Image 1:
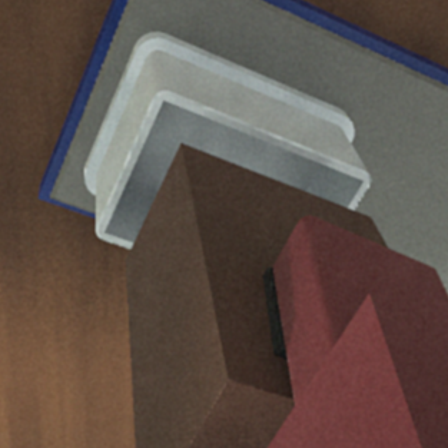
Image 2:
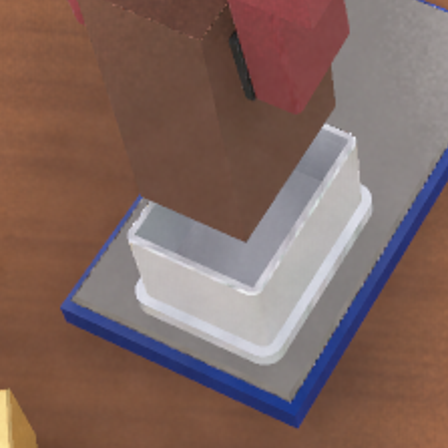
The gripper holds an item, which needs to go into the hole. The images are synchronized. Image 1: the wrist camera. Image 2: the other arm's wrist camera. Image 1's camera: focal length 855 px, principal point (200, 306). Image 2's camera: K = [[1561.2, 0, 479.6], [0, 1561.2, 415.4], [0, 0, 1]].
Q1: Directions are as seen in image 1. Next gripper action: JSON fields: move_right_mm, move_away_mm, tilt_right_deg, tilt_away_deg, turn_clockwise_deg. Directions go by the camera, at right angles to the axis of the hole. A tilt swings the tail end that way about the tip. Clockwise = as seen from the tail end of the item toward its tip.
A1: {"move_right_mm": -0.8, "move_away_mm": -0.7, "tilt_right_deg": 0, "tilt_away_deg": 0, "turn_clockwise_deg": 0}
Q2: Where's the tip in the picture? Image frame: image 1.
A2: (248, 238)
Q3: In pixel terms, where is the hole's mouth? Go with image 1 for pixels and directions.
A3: (233, 206)
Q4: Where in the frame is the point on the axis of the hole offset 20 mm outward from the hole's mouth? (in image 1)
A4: (252, 271)
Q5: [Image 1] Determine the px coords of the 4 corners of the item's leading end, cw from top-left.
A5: (180, 142), (371, 216), (306, 320), (125, 260)
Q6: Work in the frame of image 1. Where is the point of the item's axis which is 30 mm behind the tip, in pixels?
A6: (282, 354)
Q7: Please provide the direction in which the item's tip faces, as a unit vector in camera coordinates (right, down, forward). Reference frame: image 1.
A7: [-0.10, -0.56, 0.82]
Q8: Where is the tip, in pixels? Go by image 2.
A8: (240, 151)
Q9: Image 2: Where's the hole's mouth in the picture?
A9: (243, 186)
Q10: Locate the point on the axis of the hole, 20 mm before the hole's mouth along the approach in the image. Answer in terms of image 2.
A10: (230, 121)
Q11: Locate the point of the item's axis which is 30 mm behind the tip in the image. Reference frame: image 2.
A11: (217, 42)
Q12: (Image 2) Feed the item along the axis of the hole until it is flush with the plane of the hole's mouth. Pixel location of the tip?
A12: (246, 182)
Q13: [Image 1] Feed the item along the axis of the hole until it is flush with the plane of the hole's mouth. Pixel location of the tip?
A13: (239, 208)
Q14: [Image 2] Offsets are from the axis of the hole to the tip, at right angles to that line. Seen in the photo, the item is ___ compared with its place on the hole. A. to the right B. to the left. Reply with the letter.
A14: A
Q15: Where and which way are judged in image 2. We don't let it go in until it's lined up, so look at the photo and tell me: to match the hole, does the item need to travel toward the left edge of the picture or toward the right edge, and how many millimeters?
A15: Toward the left edge, 0.7 mm
